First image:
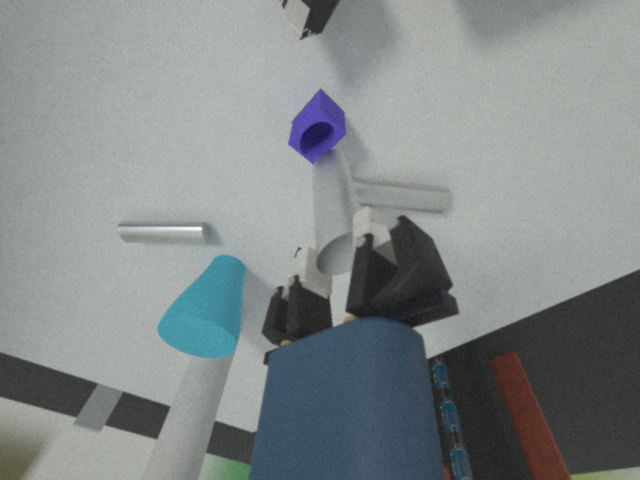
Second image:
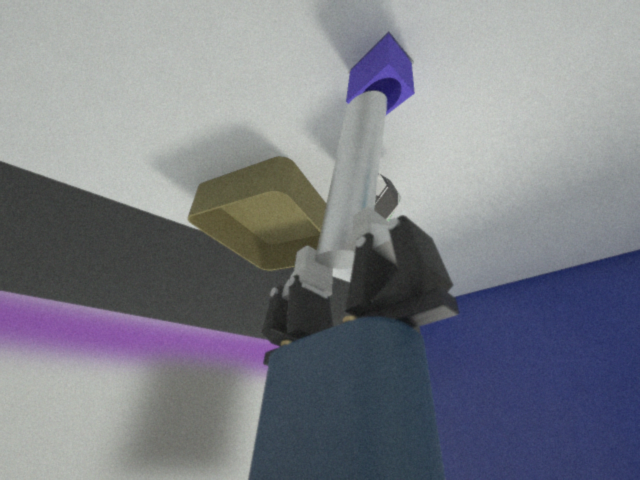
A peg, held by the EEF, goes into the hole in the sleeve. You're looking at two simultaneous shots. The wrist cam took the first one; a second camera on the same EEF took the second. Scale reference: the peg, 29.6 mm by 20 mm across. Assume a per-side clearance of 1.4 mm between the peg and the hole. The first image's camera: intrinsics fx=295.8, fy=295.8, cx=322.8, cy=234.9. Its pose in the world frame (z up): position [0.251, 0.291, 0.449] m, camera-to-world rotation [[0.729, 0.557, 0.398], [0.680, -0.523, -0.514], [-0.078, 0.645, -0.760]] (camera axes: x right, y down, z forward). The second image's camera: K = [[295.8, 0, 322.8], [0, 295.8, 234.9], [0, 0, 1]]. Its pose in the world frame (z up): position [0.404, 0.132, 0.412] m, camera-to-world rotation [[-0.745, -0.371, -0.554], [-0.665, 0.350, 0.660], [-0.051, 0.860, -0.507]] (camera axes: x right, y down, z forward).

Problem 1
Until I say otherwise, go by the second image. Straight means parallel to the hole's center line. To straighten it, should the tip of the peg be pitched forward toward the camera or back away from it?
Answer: The tip should be pitched back away from the camera.
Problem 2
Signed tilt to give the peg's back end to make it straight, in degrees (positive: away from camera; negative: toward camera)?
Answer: -7°
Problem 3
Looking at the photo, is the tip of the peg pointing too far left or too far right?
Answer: It's pointing too far right.
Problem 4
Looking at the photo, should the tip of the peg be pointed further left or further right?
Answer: It should be pointed further left.
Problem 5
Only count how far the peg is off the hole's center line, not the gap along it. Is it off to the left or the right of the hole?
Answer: left
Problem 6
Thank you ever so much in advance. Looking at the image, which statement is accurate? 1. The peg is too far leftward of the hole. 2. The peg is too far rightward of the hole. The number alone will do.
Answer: 1
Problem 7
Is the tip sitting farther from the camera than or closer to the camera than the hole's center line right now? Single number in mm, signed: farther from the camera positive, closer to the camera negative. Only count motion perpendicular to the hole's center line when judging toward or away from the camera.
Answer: -8.8
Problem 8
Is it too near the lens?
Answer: Yes
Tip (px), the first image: (328, 166)
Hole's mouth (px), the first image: (316, 139)
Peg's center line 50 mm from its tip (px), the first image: (334, 199)
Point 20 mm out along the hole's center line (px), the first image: (315, 152)
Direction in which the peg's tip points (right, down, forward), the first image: [-0.05, -0.59, 0.81]
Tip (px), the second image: (365, 108)
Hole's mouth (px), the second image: (379, 98)
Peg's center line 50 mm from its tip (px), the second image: (354, 172)
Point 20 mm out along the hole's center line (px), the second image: (379, 115)
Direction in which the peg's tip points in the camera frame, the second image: [0.18, -0.88, 0.43]
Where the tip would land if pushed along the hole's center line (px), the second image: (367, 85)
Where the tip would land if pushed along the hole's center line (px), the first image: (328, 149)
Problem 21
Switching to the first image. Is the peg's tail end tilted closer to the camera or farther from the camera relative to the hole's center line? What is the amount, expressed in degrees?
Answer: Closer, 8°
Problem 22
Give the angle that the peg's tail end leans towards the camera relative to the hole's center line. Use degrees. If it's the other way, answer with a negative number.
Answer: 8
